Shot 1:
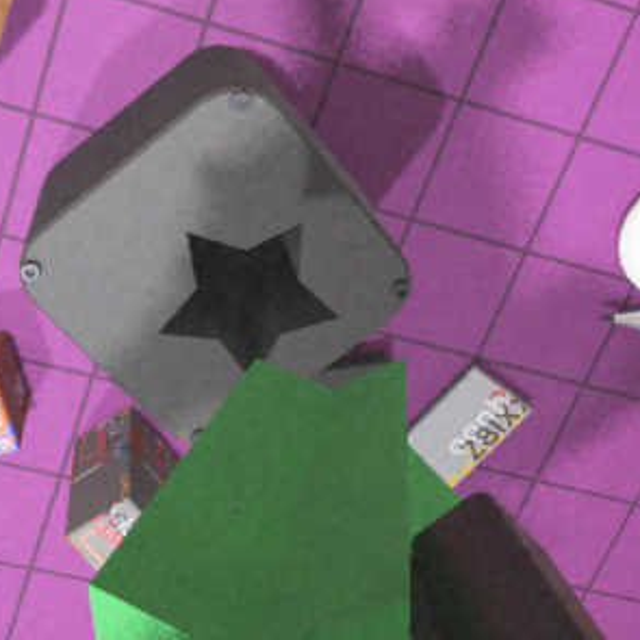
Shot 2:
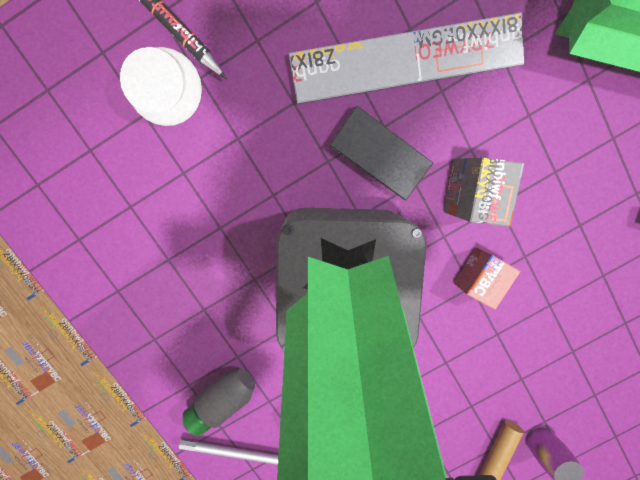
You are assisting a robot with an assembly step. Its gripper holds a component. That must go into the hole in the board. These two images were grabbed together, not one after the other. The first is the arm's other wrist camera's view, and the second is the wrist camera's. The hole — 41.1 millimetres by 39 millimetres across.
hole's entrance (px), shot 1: (248, 299)
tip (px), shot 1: (337, 460)
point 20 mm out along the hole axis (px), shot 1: (260, 347)
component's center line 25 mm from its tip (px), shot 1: (323, 521)
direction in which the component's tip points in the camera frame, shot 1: [0.23, 0.03, 0.97]
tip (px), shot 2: (345, 296)
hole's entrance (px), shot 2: (346, 275)
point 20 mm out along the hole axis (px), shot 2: (351, 288)
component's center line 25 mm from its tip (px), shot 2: (352, 358)
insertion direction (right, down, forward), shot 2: [-0.03, -0.21, 0.98]
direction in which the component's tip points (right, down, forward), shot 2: [-0.03, -0.61, 0.79]
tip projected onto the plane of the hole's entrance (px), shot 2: (336, 259)
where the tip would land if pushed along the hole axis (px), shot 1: (287, 307)

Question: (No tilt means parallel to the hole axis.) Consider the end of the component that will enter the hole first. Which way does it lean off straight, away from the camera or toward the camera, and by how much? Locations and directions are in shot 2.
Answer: Toward the camera, 25°

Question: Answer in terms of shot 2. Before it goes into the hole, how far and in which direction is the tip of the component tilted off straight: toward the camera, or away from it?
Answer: 25° toward the camera

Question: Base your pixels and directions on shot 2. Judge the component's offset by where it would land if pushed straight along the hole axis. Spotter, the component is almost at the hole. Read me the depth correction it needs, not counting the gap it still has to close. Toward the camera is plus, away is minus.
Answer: -8.6 mm

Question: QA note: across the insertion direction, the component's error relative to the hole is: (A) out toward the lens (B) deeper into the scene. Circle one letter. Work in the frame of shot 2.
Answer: A

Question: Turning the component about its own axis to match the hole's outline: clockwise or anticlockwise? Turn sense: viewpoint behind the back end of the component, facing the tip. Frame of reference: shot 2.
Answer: clockwise

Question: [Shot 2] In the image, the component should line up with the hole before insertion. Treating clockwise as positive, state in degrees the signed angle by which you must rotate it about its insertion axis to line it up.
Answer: +2°

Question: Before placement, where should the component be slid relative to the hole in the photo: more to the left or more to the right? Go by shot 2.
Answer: It should be slid more to the right.

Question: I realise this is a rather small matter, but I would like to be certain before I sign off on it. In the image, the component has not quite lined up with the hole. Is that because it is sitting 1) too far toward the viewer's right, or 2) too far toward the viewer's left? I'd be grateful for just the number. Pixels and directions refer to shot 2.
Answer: 2

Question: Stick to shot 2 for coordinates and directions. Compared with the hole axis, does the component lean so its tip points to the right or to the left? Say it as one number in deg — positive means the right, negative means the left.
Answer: 7
